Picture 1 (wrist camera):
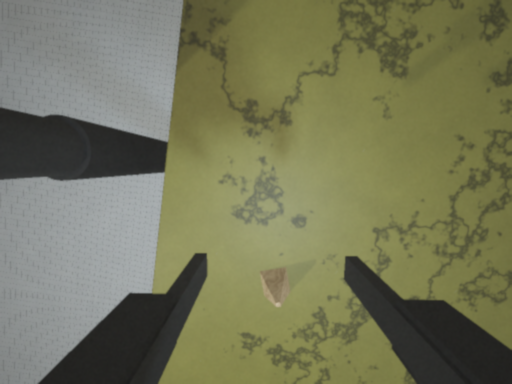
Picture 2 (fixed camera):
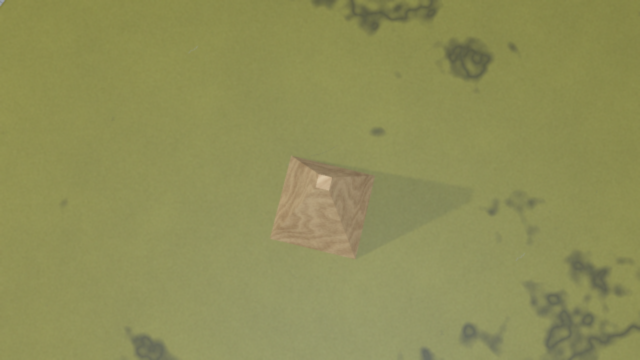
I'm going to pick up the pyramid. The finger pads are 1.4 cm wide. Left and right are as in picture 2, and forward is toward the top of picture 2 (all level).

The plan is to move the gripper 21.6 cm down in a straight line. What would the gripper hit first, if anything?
The table
